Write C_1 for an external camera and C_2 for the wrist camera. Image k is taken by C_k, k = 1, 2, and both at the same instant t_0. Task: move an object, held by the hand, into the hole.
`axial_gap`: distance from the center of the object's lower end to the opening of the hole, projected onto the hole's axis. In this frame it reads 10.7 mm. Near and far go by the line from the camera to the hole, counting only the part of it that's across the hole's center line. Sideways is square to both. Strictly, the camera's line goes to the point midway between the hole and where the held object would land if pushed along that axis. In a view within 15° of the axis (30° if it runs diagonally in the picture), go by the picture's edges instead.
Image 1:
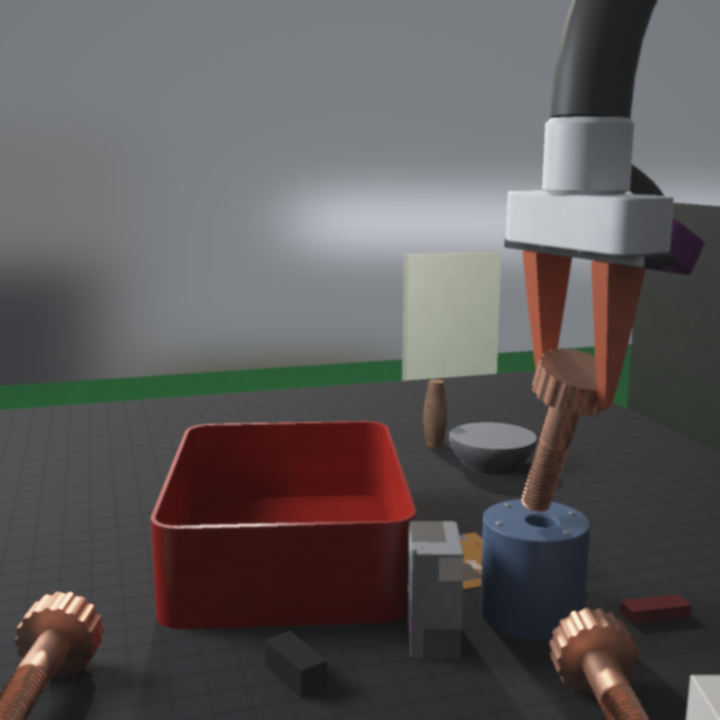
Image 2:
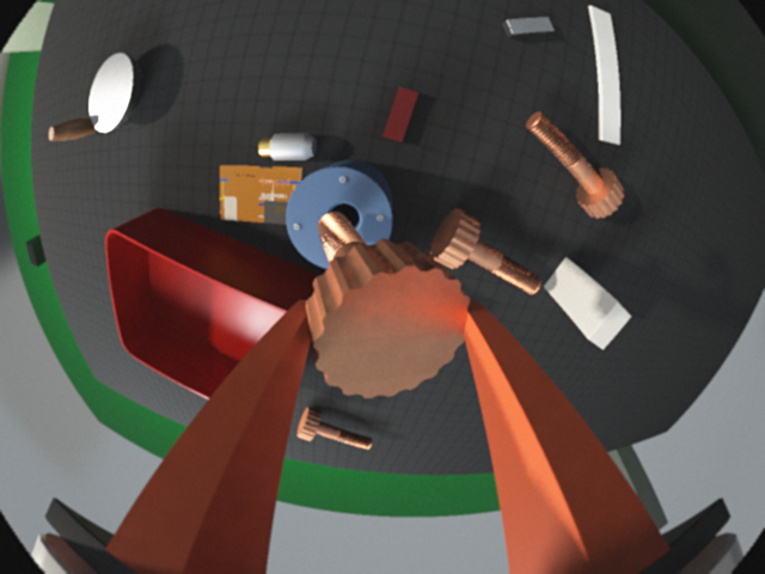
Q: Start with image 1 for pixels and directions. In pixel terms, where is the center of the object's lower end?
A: (535, 503)

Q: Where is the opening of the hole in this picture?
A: (541, 520)

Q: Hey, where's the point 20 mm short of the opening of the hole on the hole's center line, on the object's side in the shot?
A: (543, 492)

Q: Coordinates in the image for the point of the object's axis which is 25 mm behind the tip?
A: (544, 474)

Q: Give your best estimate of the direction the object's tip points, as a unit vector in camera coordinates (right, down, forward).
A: [-0.14, 0.85, 0.51]

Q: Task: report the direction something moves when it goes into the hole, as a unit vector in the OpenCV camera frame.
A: [0.00, 0.97, 0.22]

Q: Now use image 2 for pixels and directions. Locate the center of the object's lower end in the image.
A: (333, 226)

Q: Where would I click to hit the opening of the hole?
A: (343, 219)

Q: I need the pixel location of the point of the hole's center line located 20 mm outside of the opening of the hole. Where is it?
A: (338, 228)

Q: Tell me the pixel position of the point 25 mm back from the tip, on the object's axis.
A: (340, 240)

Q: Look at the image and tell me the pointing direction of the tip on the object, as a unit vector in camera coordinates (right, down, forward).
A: [-0.34, -0.47, 0.82]

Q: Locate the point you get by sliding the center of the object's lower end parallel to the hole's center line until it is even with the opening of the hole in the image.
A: (336, 222)

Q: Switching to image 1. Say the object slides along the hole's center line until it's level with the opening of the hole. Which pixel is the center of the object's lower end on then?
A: (534, 518)

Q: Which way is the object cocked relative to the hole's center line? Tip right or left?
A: left

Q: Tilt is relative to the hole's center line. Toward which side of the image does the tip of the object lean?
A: Left

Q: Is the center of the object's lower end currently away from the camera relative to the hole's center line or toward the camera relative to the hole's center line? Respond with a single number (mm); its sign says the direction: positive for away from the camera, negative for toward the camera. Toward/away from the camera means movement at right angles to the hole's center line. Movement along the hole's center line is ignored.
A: 2.8

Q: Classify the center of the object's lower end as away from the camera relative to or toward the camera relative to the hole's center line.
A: away

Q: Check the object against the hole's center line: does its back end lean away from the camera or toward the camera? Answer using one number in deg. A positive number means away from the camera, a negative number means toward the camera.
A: -16

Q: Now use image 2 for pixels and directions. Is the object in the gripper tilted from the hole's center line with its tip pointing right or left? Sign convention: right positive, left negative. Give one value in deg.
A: -17

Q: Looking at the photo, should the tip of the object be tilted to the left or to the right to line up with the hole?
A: To the right.

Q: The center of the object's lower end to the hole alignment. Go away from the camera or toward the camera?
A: toward
